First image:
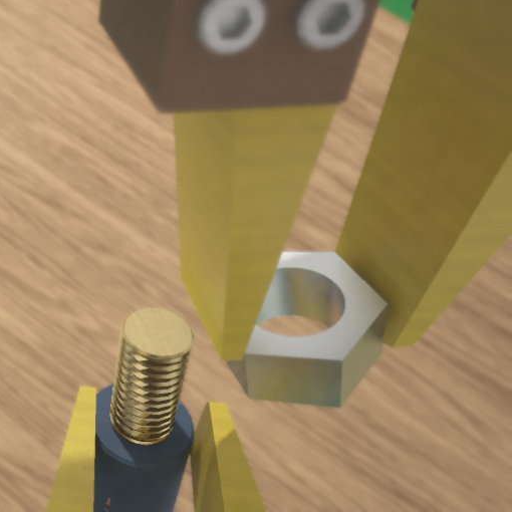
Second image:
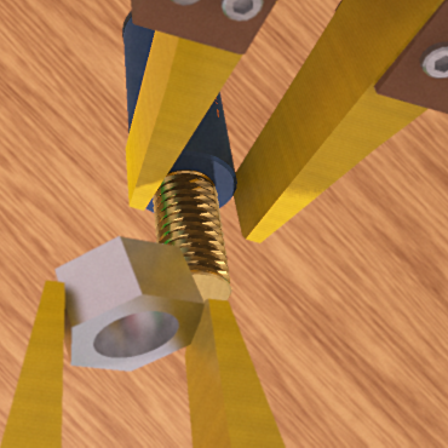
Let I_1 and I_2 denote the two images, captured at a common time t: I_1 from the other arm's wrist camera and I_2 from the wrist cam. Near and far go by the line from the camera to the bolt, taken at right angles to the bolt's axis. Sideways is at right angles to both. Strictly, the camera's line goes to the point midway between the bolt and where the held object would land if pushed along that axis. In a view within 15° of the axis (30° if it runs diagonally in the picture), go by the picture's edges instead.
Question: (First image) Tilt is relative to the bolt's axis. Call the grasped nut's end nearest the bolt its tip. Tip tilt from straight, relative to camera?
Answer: 8° away from the camera.
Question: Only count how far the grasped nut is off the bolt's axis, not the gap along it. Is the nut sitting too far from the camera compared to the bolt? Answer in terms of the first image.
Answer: No
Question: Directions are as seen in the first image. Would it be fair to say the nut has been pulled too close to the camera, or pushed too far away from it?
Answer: pulled
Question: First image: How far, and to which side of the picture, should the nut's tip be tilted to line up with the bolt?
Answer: 14° to the left
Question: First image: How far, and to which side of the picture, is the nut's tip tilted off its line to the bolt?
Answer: 14° to the right
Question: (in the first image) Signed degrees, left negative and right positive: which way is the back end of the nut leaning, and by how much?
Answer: -14°
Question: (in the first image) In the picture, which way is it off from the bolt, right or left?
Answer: right
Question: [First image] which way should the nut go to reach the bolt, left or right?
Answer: left
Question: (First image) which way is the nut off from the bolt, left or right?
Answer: right
